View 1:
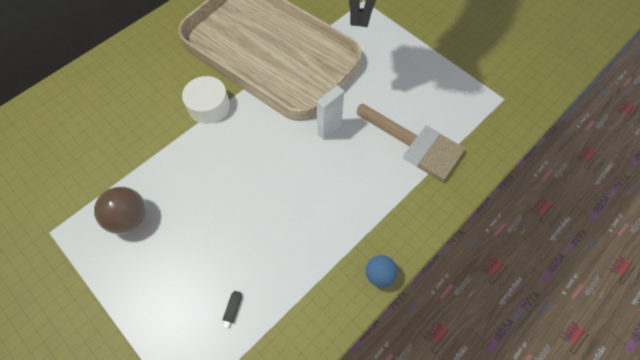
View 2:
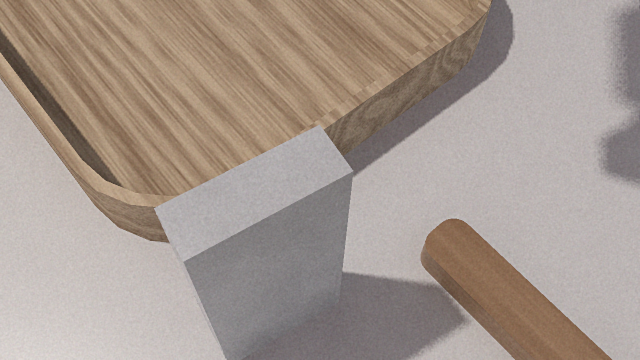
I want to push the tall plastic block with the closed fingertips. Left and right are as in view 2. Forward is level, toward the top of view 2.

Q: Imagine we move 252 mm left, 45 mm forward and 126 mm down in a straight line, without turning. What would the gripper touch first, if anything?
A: The cylinder
